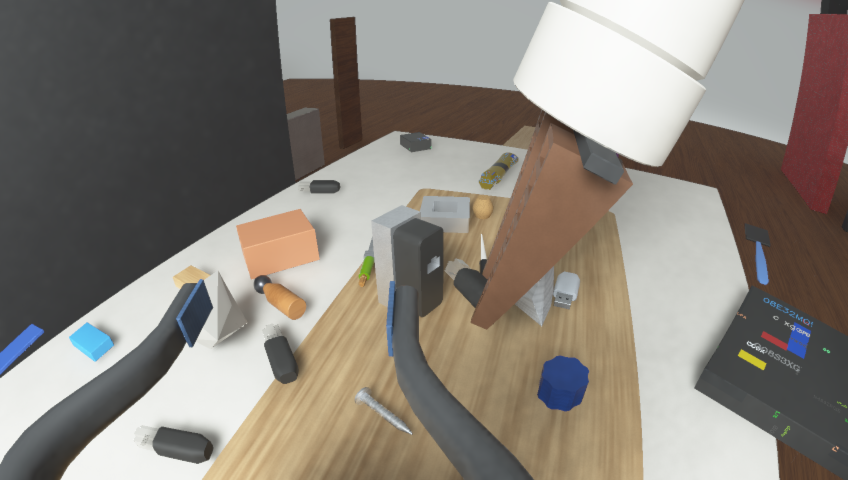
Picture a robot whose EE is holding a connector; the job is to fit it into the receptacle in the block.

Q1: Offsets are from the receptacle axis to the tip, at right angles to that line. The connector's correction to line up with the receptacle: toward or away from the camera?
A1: Away
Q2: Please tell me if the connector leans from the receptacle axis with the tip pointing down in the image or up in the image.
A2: Up
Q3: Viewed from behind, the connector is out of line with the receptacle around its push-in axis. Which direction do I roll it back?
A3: Counterclockwise
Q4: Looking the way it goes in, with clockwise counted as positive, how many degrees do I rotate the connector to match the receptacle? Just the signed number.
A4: -28
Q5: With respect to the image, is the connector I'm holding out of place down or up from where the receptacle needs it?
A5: up
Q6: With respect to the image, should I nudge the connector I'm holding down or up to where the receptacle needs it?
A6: down
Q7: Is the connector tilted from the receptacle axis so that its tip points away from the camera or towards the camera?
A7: Away
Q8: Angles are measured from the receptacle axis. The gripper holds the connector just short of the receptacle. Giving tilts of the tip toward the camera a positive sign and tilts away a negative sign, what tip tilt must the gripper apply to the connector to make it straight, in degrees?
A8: +26°
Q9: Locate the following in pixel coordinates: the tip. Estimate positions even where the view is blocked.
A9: x=454, y=267
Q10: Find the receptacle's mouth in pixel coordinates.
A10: x=433, y=265
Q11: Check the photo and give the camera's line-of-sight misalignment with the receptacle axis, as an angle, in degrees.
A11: 58
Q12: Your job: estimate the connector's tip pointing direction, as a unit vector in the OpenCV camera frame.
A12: [-0.37, -0.37, 0.85]
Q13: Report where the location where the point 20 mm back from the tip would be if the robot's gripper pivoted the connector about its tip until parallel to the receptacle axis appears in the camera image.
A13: x=483, y=279
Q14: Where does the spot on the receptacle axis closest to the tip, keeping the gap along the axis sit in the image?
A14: x=462, y=277
